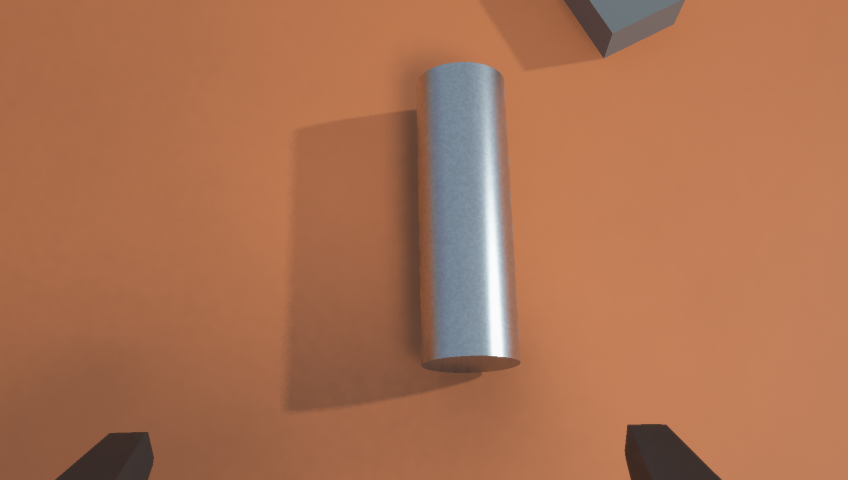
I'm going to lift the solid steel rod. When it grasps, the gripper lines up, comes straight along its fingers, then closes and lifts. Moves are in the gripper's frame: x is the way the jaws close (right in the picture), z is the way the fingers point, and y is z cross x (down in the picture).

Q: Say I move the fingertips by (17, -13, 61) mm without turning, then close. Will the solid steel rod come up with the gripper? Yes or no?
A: Yes

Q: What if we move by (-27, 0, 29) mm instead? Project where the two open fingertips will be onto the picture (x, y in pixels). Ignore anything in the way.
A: (65, 353) and (465, 346)

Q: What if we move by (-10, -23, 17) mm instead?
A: (104, 286) and (561, 277)

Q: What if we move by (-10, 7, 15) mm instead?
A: (131, 422) and (557, 415)

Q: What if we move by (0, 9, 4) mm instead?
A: (164, 468) and (618, 461)
